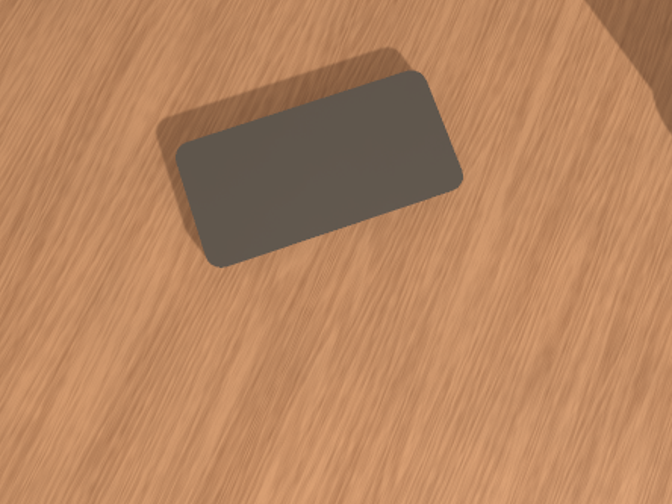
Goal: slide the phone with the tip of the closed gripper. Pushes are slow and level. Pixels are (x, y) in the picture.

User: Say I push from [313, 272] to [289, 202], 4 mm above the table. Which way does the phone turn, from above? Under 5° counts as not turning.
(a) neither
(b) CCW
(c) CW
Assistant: c
